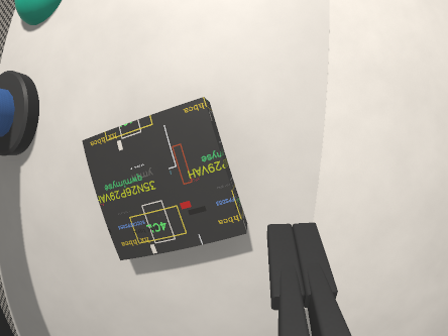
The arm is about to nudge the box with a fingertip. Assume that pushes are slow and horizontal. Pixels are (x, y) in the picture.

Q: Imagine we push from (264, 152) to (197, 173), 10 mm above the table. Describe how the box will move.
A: It slides along with almost no turn.
